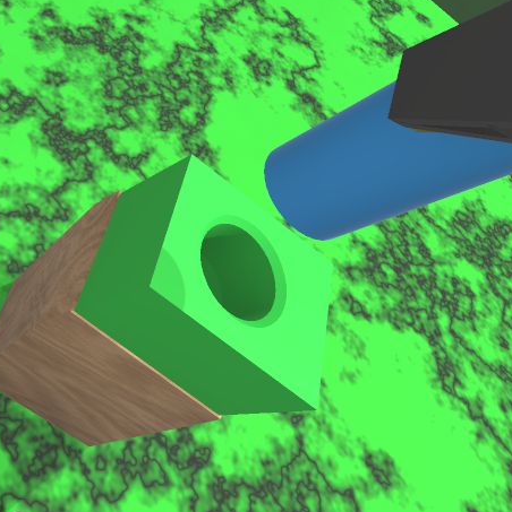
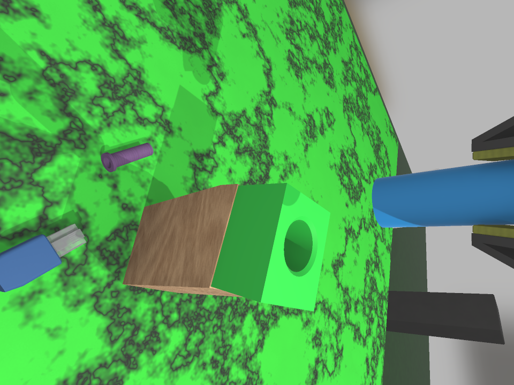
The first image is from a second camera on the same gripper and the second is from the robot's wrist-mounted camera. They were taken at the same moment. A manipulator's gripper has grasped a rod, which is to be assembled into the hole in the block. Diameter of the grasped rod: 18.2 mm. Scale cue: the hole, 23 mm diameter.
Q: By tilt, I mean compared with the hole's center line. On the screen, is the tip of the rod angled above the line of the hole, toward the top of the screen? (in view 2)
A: No

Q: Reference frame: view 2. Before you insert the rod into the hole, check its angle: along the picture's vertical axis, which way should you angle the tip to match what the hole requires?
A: Up

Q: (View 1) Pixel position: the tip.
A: (305, 191)

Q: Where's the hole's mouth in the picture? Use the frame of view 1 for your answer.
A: (244, 269)

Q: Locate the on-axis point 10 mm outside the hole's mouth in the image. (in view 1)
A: (278, 258)

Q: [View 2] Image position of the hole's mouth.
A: (302, 246)

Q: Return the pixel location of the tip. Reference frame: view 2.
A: (381, 202)

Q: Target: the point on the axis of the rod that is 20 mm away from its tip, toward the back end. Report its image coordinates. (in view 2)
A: (445, 197)

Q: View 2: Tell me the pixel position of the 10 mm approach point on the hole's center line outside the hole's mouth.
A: (322, 248)

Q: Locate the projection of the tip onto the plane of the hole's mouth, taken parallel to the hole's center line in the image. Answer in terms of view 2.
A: (303, 202)

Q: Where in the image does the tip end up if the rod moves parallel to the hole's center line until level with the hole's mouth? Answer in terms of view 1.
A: (178, 241)

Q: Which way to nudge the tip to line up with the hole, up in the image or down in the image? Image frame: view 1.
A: down

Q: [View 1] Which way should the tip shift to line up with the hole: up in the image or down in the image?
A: down
